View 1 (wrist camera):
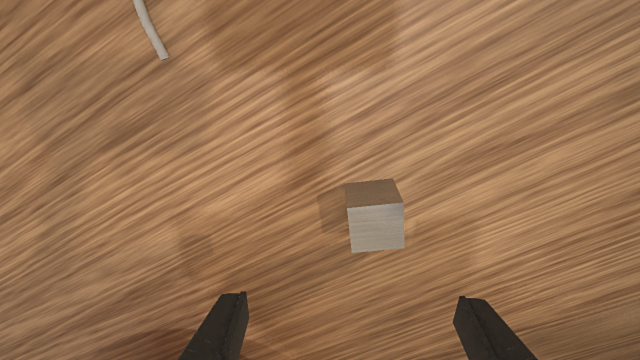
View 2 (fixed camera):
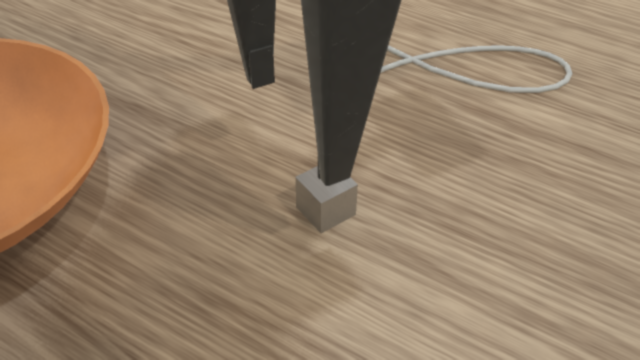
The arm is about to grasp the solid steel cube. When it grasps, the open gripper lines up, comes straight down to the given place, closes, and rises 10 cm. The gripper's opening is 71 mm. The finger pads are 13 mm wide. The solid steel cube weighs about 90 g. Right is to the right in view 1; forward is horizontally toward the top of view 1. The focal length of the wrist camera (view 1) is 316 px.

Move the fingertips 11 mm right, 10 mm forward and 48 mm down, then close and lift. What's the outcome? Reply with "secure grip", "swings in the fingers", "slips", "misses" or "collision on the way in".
secure grip
